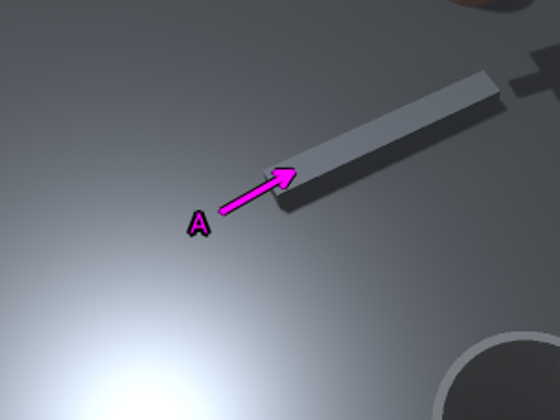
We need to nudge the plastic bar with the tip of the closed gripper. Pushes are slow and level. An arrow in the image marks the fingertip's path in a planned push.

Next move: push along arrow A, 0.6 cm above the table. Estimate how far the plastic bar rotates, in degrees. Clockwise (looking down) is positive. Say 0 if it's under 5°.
0
